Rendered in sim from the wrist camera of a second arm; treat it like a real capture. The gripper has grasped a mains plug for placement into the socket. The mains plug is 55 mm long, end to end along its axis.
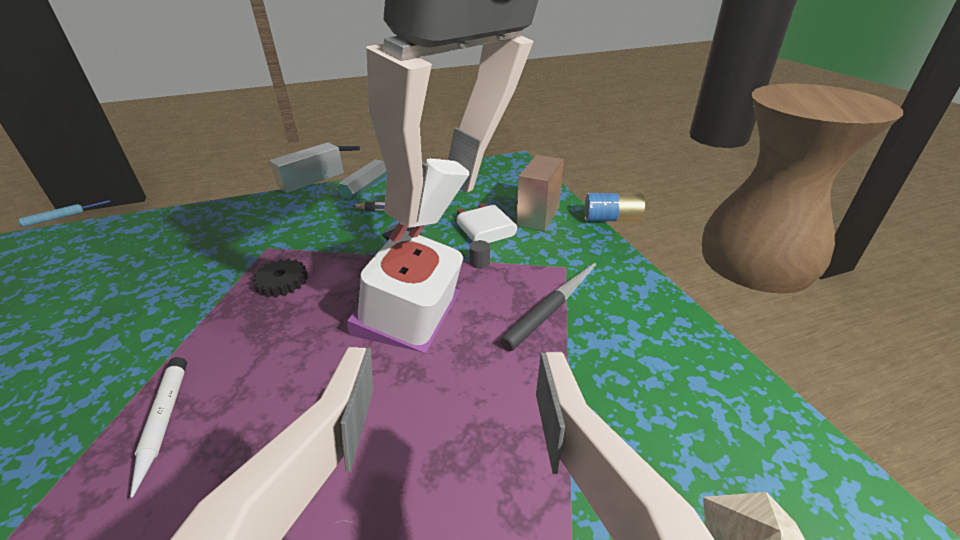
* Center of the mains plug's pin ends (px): (403, 238)
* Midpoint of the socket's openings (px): (410, 261)
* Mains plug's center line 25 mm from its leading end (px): (423, 206)
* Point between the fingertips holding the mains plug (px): (431, 199)
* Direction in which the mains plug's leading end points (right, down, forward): [-0.56, 0.74, 0.37]
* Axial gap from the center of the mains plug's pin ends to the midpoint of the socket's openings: 23.2 mm
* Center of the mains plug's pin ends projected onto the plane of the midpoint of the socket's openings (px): (399, 265)
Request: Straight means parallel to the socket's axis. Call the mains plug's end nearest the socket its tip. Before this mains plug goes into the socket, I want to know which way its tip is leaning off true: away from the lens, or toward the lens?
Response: Toward the lens
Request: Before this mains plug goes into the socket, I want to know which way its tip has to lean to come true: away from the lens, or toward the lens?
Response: Away from the lens
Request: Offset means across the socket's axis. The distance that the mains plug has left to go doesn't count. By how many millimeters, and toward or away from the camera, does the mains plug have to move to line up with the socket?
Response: 5.8 mm away from the camera.
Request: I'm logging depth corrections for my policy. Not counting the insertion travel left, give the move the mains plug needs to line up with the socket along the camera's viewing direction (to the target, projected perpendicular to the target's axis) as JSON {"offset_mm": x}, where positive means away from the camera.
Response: {"offset_mm": 5.8}
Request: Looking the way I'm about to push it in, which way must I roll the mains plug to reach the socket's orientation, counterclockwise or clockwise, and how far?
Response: Counterclockwise, 15.4°.
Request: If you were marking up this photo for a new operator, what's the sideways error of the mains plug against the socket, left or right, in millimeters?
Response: Left, 7.0 mm
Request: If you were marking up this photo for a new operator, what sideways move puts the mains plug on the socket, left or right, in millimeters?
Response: Right, 7.0 mm
